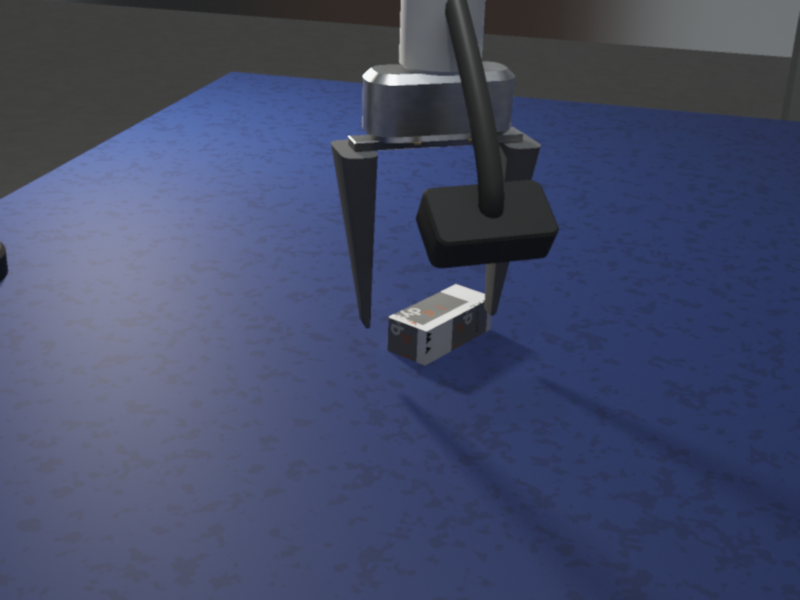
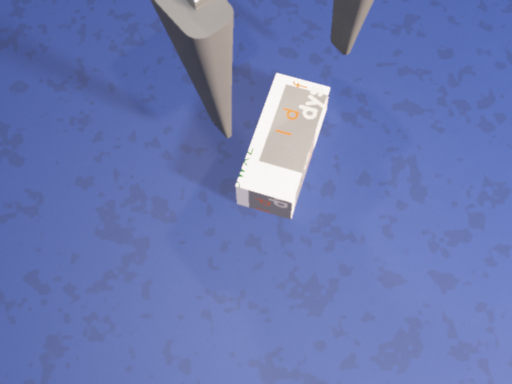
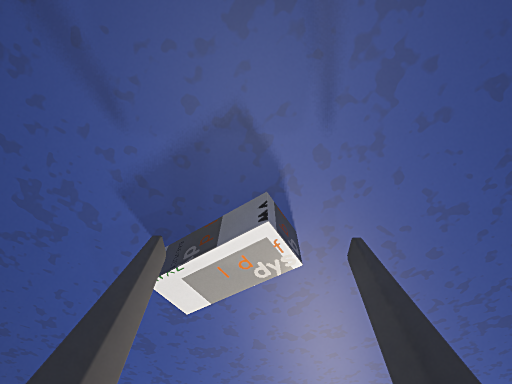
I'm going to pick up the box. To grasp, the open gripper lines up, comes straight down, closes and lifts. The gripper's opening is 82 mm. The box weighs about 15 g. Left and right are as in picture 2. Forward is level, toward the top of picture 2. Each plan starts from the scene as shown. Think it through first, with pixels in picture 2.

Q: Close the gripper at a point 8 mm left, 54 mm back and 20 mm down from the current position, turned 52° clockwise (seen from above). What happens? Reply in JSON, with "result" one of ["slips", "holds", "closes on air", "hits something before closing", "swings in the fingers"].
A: Open fingertips: [197, 174] and [341, 206]
Their height above the table: 8 mm
Way in: clear.
The fingers overlap it by 17 mm from their tips.
Width at the pads: 32 mm
Once gripped, the pads press on it head-on.
Weight: about 15 g
Center of mass: [283, 145], 27 mm horizontally from the middle of where it's gripped
The pads can hold that.
Answer: {"result": "holds"}

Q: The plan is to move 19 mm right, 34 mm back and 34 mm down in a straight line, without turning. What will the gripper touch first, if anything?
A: Path of the gripper's tip: [282, 87] to [314, 167]
Height above the table: 28 mm to -6 mm
After 19 mm, a finger hits the box at [245, 161].
Answer: The box

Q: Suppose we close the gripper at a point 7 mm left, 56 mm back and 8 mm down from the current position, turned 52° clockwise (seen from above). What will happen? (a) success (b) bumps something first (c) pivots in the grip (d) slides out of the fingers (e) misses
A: Open fingertips: [198, 168] and [345, 200]
Their height above the table: 20 mm
Way in: clear.
The fingers overlap it by 4 mm from their tips.
Width at the pads: 32 mm
Once gripped, the pads press on it head-on.
Weight: about 15 g
Center of mass: [283, 145], 29 mm horizontally from the middle of where it's gripped
The pads can hold that.
Answer: a

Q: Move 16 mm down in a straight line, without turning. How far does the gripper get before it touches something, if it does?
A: Path of the gripper's tip: [282, 87] to [281, 102]
Height above the table: 28 mm to 13 mm
Nothing is in the way.
Answer: All the way

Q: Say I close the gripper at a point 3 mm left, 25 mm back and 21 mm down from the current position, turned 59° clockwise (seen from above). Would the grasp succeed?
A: Open fingertips: [211, 122] and [345, 165]
Their height above the table: 8 mm
Way in: clear.
The fingers overlap it by 17 mm from their tips.
Width at the pads: 31 mm
Once gripped, the pads press on it head-on.
Weight: about 15 g
Center of mass: [283, 145], 3 mm horizontally from the middle of where it's gripped
The pads can hold that.
Answer: Yes.

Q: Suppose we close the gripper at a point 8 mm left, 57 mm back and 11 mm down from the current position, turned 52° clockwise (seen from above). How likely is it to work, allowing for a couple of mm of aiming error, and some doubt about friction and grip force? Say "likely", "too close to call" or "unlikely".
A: Open fingertips: [196, 171] and [343, 203]
Their height above the table: 18 mm
Way in: clear.
The fingers overlap it by 7 mm from their tips.
Width at the pads: 32 mm
Once gripped, the pads press on it head-on.
Weight: about 15 g
Center of mass: [283, 145], 30 mm horizontally from the middle of where it's gripped
The pads can hold that.
Answer: likely
